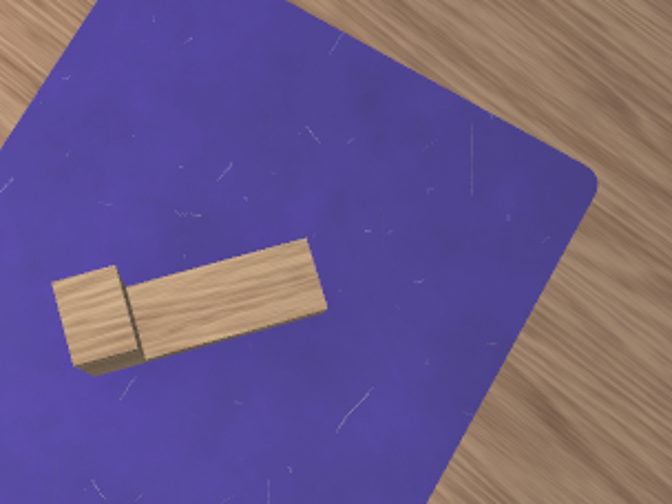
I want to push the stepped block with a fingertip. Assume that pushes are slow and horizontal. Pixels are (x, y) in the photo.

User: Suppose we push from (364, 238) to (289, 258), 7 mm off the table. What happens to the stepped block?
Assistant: It slides along with almost no turn.
